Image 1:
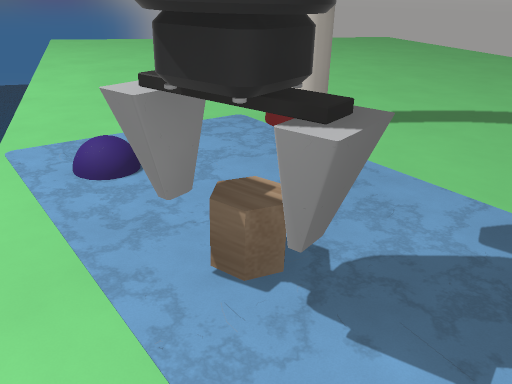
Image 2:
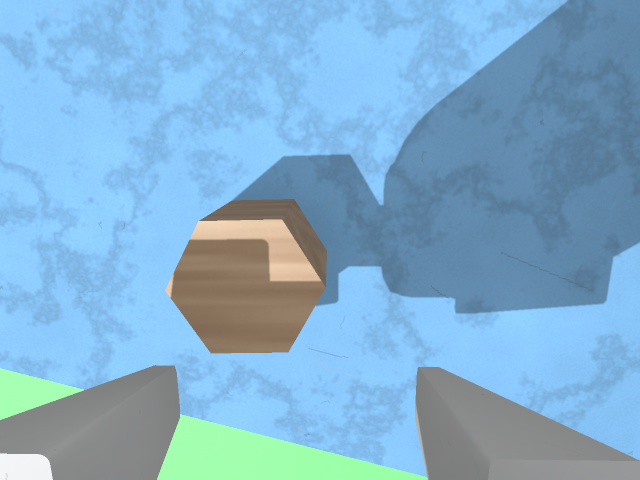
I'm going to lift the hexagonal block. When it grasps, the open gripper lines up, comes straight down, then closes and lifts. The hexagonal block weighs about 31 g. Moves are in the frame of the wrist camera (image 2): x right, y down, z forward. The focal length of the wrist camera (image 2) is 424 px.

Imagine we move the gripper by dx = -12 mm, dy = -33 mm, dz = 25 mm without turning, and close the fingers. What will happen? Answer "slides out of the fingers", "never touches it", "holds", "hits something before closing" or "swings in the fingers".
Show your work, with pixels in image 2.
Open fingertips: [166, 271] and [363, 271]
Their height above the table: 10 mm
Way in: clear.
The fingers overlap it by 29 mm from their tips.
Width at the pads: 44 mm
Once gripped, the pads press on it head-on.
Weight: about 31 g
Center of mass: [257, 268], 4 mm horizontally from the middle of where it's gripped
The pads can hold that.
Answer: holds
